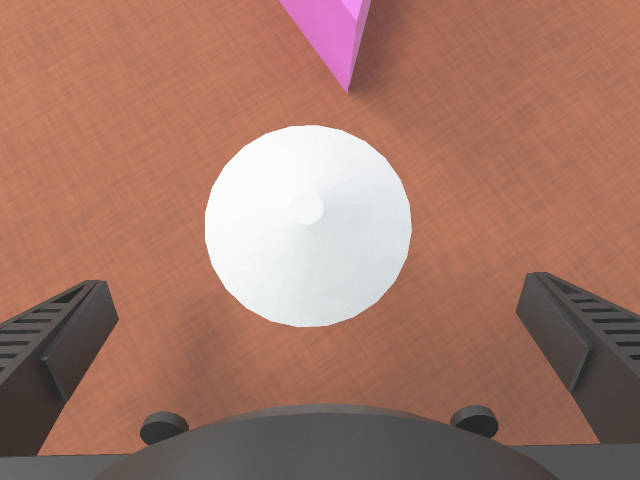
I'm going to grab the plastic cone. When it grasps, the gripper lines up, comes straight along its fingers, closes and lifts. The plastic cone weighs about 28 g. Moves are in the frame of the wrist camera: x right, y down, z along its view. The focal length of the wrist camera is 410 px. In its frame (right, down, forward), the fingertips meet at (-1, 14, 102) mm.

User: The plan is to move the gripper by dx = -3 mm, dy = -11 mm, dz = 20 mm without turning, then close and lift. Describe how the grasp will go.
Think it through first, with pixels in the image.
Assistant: Open fingertips: (137, 251) and (476, 245)
Their height above the table: 23 mm
Way in: clear.
Between the pads: nothing. They close 7 mm short of it.
Answer: The fingers miss it, and close on air.

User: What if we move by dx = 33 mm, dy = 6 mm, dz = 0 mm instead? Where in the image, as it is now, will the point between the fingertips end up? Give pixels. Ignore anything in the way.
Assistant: (452, 319)
